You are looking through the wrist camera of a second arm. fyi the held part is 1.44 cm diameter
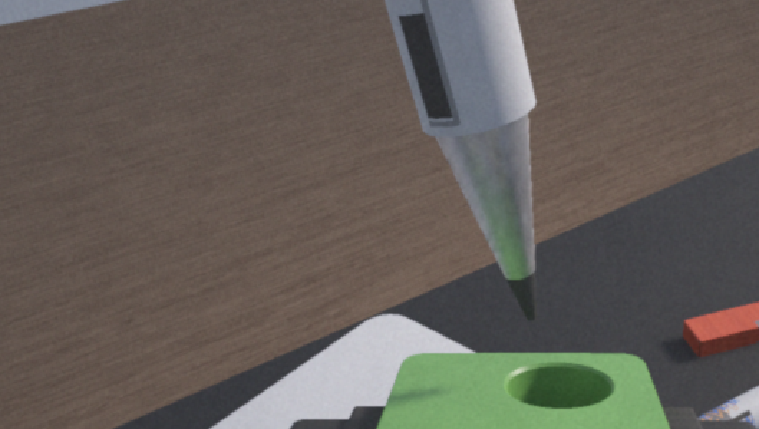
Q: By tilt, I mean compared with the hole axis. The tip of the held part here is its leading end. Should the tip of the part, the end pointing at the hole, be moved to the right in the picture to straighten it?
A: No
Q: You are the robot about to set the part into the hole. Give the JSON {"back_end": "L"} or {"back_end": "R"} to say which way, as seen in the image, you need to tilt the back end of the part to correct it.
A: {"back_end": "R"}
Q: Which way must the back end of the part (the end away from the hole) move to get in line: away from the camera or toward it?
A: Away from the camera
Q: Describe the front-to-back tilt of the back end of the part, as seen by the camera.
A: Leaning toward the camera
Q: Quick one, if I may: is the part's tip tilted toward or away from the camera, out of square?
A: Away
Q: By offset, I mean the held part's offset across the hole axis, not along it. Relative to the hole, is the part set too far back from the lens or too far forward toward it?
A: Too far back from the lens, 2.0 mm.
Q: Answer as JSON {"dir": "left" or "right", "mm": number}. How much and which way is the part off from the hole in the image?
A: {"dir": "left", "mm": 3.9}
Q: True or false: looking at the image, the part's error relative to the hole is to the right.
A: False
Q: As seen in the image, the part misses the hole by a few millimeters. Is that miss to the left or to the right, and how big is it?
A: To the left, 3.9 mm
